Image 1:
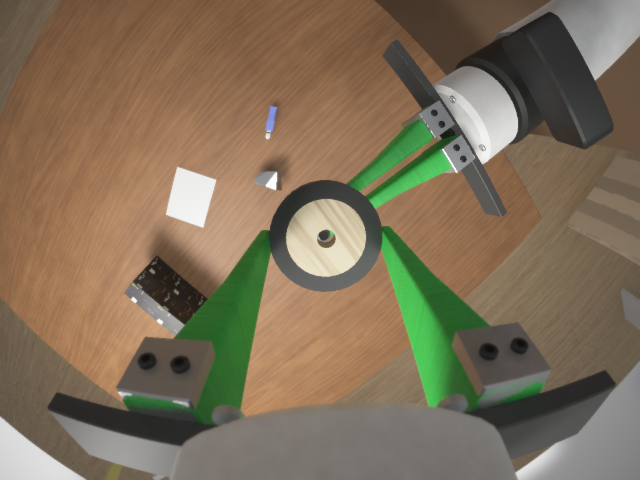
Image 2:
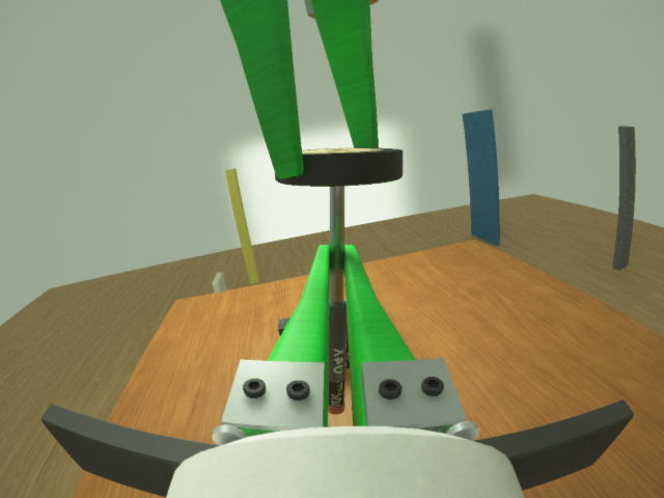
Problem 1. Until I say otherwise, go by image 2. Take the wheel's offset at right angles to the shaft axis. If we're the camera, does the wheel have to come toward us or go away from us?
away from us

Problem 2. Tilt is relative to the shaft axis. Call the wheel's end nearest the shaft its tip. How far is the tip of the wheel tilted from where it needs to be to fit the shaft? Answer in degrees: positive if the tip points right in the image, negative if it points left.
+2°

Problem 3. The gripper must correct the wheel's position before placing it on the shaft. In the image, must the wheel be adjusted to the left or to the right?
To the left

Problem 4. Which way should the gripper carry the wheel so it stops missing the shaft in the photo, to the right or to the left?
It should carry it to the left.

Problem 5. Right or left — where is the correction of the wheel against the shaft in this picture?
Left
